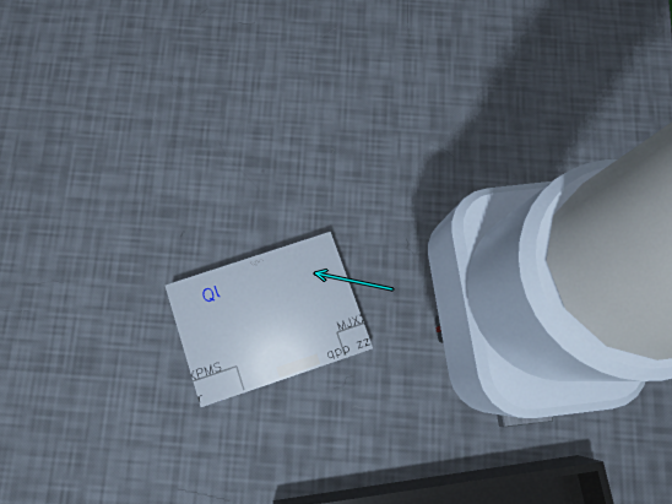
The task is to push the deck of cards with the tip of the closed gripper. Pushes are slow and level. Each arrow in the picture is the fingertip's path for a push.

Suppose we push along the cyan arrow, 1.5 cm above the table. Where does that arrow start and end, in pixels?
From (392, 289) to (315, 273)

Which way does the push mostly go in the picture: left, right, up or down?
left

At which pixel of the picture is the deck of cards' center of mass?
(268, 318)

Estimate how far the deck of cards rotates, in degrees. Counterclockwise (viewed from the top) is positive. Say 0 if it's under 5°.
11
